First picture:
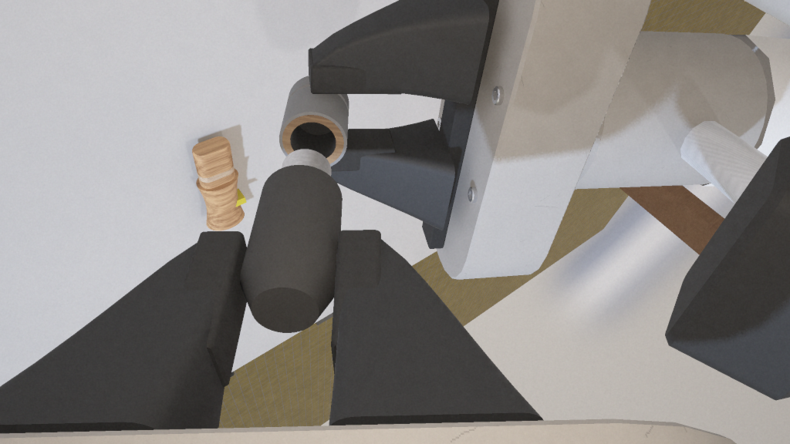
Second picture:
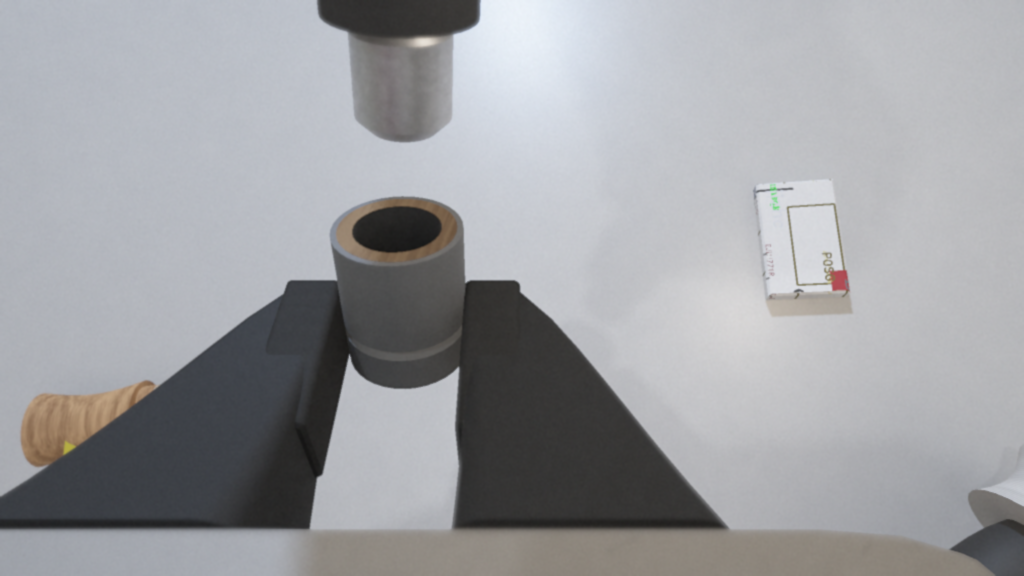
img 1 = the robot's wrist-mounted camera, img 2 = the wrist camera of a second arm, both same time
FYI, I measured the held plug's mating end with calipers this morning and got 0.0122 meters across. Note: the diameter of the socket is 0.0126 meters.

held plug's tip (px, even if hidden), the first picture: [307, 166]
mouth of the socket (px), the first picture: [313, 142]
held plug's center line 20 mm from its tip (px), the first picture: [300, 214]
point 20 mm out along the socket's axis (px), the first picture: [307, 185]
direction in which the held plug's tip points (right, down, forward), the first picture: [-0.05, -0.62, 0.79]
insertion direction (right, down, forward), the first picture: [-0.04, -0.65, 0.76]
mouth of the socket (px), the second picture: [397, 228]
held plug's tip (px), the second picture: [404, 128]
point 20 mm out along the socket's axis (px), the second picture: [383, 89]
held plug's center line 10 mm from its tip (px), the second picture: [401, 49]
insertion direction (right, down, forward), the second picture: [-0.02, 0.80, 0.60]
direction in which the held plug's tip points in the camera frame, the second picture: [-0.07, 0.80, 0.60]
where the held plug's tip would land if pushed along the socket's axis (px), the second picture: [412, 227]
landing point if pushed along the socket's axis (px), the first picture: [312, 135]

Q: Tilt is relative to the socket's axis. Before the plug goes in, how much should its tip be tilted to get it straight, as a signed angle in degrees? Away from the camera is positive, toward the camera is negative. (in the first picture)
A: -2.9°

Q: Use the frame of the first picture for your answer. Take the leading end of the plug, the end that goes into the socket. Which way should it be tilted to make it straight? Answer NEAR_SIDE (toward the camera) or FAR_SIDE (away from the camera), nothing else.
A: NEAR_SIDE

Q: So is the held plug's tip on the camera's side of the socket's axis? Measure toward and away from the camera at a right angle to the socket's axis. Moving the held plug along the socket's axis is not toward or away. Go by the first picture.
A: yes

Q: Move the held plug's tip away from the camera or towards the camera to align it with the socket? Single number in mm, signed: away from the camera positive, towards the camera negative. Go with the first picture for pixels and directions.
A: 2.0
